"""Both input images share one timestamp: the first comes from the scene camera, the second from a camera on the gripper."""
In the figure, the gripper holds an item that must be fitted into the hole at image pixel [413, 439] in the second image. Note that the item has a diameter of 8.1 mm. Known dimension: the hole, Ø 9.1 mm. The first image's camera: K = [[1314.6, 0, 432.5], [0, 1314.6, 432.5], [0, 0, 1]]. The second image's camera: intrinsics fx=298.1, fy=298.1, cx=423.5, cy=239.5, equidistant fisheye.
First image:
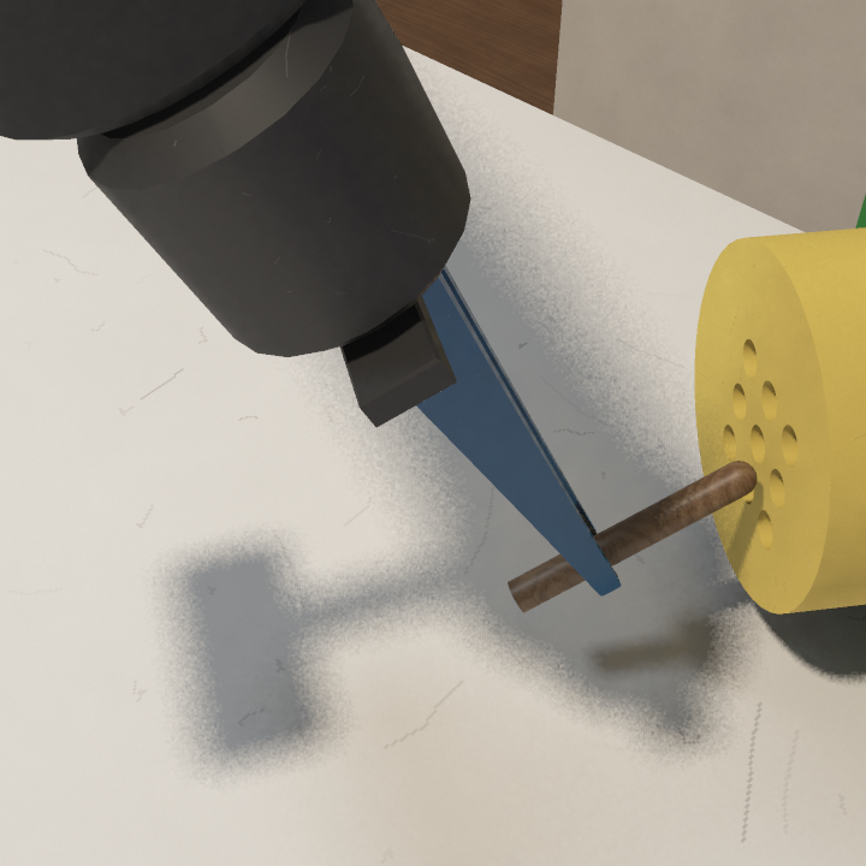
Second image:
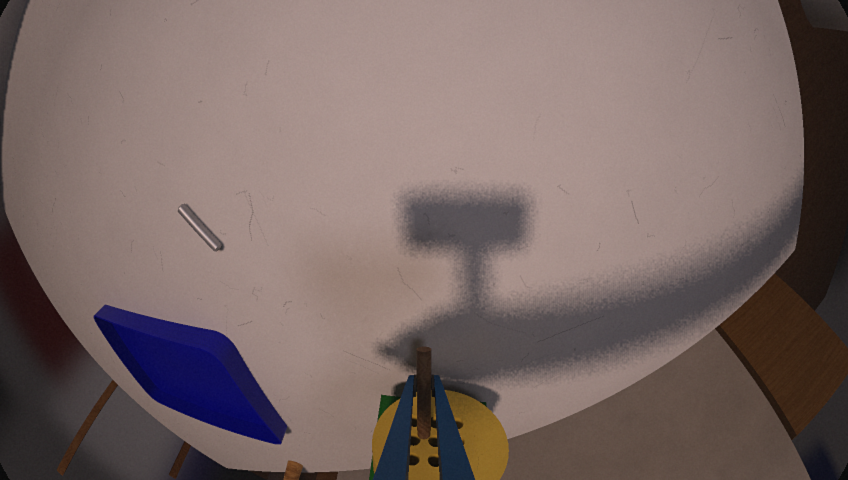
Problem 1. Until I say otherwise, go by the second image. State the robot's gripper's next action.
Swing the item's back end 11.0° to the right and 26.0° toward the viewer, pivoting on its tip. Move the item 6 mm to the left and 1 mm toward the viewer. Then push it straight in.
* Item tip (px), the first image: [754, 470]
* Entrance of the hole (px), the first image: [777, 489]
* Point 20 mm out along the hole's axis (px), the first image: [688, 498]
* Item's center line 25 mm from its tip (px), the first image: [655, 523]
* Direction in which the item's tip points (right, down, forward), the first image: [0.86, -0.48, -0.16]
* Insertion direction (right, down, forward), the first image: [0.99, -0.10, 0.10]
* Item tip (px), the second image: [423, 438]
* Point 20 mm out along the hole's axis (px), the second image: [416, 425]
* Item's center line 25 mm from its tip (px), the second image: [423, 405]
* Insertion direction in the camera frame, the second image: [-0.11, 0.88, 0.46]
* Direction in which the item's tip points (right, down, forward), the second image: [0.00, 1.00, 0.00]
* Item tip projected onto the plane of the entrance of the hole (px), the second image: [423, 439]
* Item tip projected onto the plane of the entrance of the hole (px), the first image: [767, 468]
